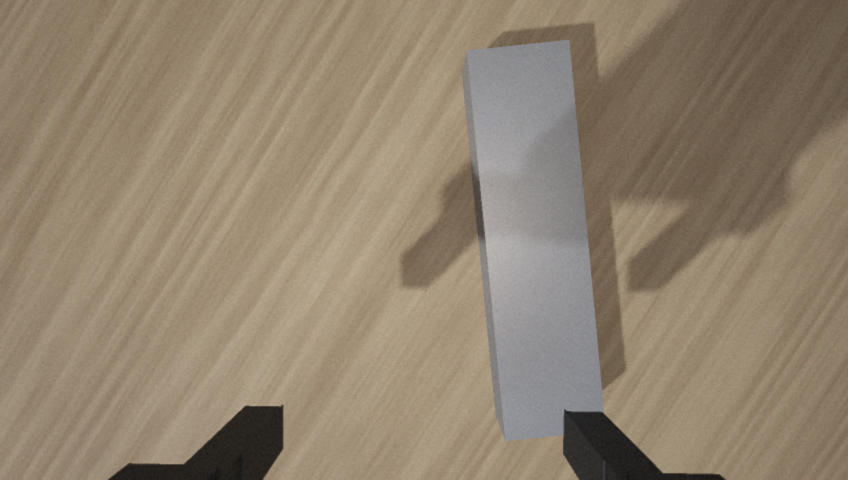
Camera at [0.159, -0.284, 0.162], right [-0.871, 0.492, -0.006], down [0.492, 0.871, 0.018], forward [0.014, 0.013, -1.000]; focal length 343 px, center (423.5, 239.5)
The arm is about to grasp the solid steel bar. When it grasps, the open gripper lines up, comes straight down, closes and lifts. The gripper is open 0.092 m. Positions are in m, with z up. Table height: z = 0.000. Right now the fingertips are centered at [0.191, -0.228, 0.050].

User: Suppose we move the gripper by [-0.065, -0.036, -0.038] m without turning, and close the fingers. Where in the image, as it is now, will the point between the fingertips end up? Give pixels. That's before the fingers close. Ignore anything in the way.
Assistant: [513, 235]

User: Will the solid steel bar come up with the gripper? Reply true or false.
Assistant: true

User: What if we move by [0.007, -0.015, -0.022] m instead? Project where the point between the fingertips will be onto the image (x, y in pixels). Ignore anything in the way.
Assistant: [389, 372]

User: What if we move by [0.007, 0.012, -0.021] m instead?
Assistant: [422, 433]
